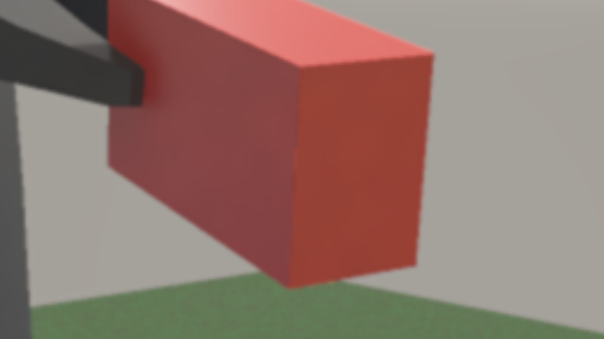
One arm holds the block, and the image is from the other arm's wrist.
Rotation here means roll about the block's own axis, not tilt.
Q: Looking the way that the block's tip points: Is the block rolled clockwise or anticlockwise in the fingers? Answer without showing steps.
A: clockwise
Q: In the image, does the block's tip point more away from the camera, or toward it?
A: toward
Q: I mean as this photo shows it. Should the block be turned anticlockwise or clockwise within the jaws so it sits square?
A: clockwise
